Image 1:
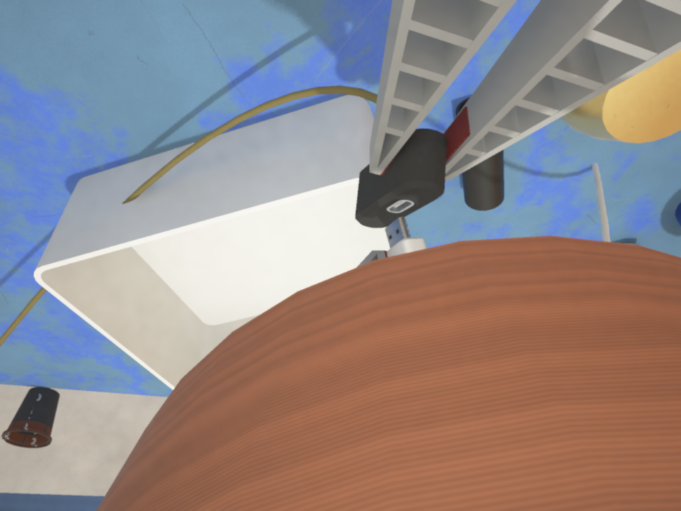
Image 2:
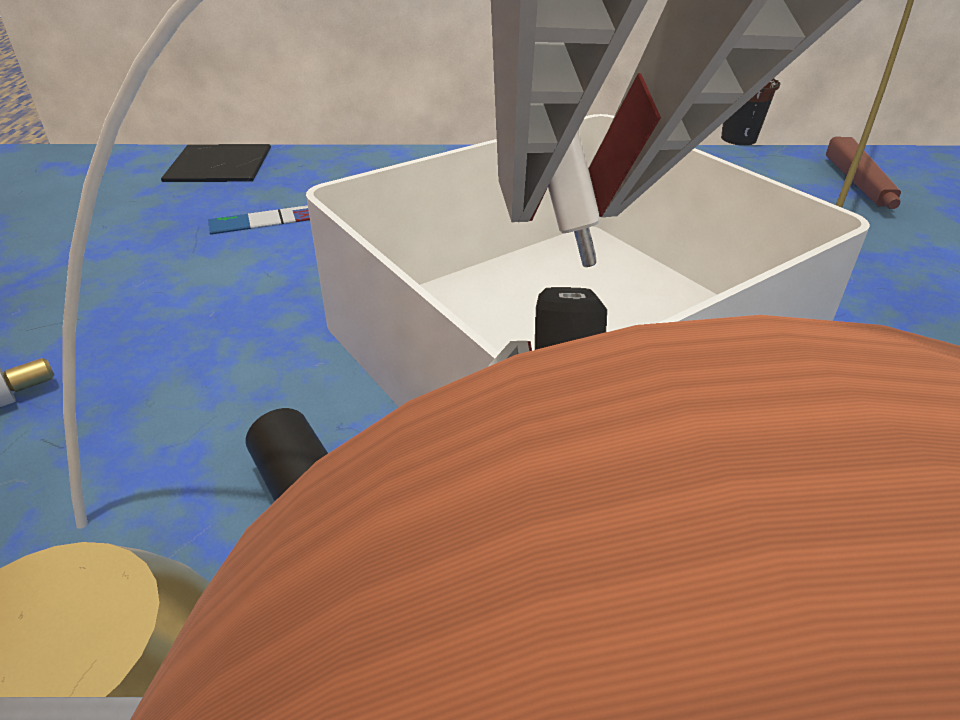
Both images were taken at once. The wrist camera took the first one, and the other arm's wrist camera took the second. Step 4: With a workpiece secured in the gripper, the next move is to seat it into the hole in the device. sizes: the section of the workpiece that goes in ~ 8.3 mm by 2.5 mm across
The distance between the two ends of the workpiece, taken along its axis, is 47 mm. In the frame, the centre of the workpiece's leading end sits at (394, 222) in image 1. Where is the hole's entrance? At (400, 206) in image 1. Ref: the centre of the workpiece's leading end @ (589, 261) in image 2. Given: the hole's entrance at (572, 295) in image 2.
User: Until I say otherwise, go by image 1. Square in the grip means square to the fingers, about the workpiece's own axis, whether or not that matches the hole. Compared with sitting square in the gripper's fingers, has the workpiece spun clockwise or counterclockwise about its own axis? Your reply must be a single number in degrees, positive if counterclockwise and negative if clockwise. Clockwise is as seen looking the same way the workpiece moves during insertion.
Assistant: -28
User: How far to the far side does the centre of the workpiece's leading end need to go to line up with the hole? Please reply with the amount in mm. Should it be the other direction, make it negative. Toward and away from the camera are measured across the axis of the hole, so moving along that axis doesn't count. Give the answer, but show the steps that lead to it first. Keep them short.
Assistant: Image 1: leading end at (394, 222), hole at (400, 206)
Image 2: leading end at (589, 261), hole at (572, 295)
Let g be the gap along the axis, d the offset away from image 1's camera, and s the offset to the right in image 1
s ≈ -1.2 mm
In image 1 it looks 4.4 mm out along the axis: 0.93 g + 0.37 d = 4.4
In image 2 it looks 2.9 mm across the axis (right is positive): -0.49 d - 0.87 s = 2.9
Solving: g = 6.2 mm, d = -3.8 mm
Answer: 3.8
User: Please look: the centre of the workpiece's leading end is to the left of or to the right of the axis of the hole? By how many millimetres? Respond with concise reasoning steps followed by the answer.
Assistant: Leading end at (394, 222), hole at (400, 206)
Gap along the axis ≈ 6.3 mm
Pushed straight in, it lands at (396, 200)
Its miss has a component of 4.2 px left
Scale that way ≈ 3.68 px/mm
Offset = 4.2 / 3.68 = 1.1 mm
Answer: Left, 1.1 mm
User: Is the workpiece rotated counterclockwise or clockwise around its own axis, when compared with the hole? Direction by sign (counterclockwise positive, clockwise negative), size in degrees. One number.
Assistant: -3
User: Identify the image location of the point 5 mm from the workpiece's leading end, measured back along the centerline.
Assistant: (399, 240)
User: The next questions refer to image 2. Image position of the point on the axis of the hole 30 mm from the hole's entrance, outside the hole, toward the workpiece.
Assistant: (578, 124)
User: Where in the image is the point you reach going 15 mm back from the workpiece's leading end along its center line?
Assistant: (568, 177)
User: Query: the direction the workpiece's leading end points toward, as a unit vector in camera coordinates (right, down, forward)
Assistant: [0.28, 0.91, 0.31]
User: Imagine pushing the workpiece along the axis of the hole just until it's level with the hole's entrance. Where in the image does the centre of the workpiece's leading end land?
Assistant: (588, 297)
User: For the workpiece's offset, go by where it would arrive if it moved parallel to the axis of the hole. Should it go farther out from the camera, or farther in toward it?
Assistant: Farther out from the camera, 2.7 mm.
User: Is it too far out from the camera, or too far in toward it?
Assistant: Too far in toward the camera, 2.7 mm.
